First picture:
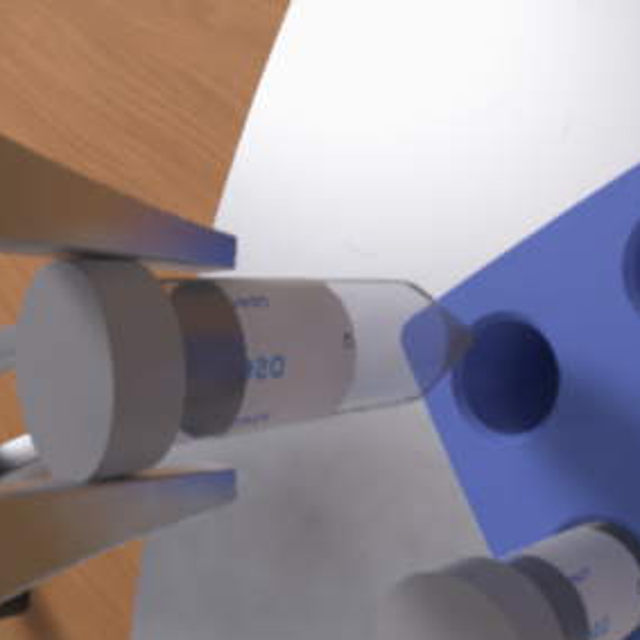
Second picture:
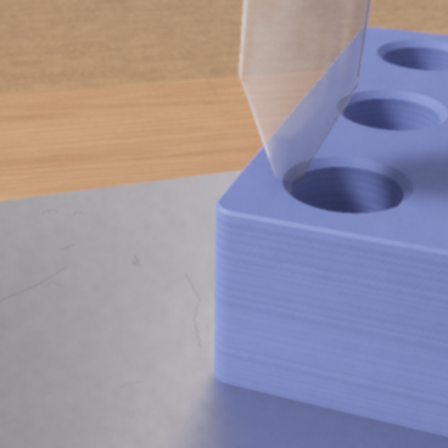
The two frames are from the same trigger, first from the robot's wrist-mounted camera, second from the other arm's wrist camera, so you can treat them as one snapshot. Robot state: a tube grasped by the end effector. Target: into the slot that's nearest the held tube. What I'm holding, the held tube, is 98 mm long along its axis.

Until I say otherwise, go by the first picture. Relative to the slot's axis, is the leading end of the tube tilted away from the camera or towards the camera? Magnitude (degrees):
0°

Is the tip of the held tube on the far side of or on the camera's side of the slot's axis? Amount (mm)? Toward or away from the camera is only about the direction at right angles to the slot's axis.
far side, 9.8 mm

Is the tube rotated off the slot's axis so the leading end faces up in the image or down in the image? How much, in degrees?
up, 3°

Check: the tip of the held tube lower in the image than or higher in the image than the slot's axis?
higher

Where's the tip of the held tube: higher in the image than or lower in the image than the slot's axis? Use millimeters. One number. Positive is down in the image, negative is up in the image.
-9.1

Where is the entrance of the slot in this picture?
[504, 377]

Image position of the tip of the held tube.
[461, 337]

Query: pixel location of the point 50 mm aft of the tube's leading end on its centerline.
[298, 350]

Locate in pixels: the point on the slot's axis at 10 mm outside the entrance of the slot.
[478, 379]

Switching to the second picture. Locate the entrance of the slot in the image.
[347, 183]

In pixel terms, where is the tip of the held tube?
[288, 174]

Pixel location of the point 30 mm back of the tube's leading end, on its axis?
[302, 41]

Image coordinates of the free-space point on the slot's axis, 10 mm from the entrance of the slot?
[351, 141]

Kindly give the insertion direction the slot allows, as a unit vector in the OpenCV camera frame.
[0.00, 0.81, 0.59]

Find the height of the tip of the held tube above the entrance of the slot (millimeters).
2.1 mm

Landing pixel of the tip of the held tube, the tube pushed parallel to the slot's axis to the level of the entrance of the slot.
[287, 182]

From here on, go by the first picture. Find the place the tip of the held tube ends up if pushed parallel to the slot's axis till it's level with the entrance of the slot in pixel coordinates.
[466, 337]
